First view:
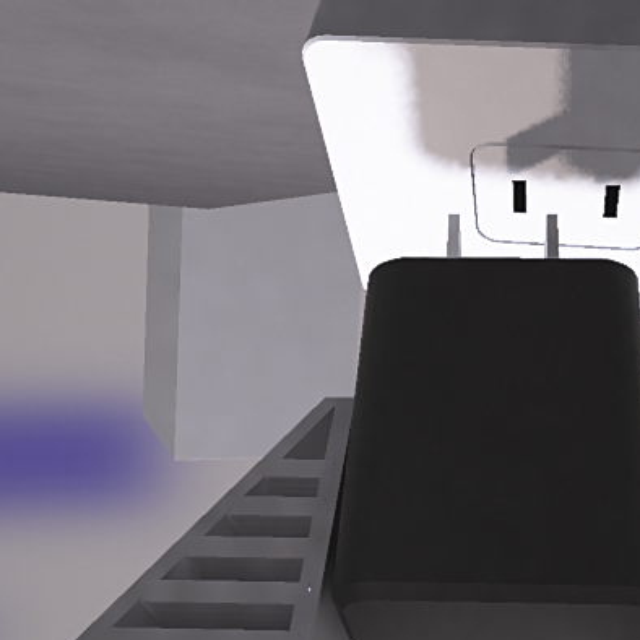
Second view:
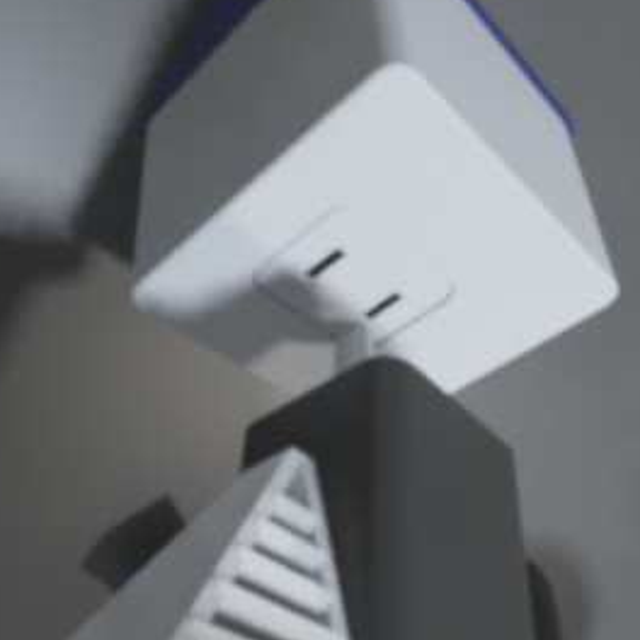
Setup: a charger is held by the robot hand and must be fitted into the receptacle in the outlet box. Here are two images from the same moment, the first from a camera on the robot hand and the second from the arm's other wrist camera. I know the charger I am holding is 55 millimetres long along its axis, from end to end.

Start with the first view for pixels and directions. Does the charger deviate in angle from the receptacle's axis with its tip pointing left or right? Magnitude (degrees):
left, 6°
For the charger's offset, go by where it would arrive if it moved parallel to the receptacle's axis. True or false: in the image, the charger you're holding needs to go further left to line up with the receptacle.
False
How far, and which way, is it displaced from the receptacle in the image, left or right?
8.0 mm left
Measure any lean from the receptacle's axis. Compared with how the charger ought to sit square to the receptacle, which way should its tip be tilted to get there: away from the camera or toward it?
Toward it
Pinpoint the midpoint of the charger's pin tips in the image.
(502, 227)
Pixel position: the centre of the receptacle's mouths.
(565, 199)
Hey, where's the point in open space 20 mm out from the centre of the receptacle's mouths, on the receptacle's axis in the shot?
(554, 318)
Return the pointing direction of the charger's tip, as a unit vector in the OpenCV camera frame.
[0.03, -0.82, 0.57]
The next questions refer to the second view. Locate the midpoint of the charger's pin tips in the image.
(381, 356)
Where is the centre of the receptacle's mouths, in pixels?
(355, 285)
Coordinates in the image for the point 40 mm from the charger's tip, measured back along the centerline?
(380, 597)
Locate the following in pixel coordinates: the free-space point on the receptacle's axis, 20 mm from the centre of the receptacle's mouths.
(365, 393)
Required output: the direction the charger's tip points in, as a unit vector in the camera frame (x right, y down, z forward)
[0.03, -0.82, 0.57]
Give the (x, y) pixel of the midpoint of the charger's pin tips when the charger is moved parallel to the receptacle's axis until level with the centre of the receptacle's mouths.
(377, 318)
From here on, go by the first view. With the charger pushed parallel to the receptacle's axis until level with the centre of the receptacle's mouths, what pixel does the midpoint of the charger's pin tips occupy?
(508, 184)
